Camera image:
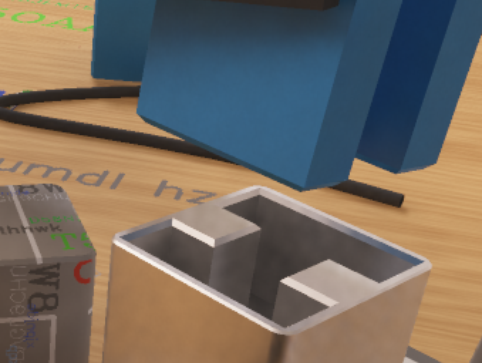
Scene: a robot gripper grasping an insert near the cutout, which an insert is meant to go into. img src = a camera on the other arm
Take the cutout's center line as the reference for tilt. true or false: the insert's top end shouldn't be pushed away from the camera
true

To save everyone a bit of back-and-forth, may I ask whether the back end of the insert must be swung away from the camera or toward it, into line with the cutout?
Toward

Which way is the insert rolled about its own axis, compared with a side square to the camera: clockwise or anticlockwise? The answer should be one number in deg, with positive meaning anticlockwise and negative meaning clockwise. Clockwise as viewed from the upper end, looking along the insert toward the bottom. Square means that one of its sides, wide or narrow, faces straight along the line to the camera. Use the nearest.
-35

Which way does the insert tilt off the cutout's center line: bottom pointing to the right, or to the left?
Left

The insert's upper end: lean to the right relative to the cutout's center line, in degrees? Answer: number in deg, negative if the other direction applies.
+4

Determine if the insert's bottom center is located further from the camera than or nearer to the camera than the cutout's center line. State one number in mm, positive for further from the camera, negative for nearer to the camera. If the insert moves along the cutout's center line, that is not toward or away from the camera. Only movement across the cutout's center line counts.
-1.3
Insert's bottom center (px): (284,145)
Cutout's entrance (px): (270,249)
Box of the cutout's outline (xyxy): [141, 192, 404, 321]
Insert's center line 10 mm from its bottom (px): (301,81)
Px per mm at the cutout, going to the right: 6.0
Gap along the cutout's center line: 18.5 mm
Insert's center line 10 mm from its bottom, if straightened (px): (295,81)
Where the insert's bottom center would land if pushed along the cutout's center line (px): (264,251)
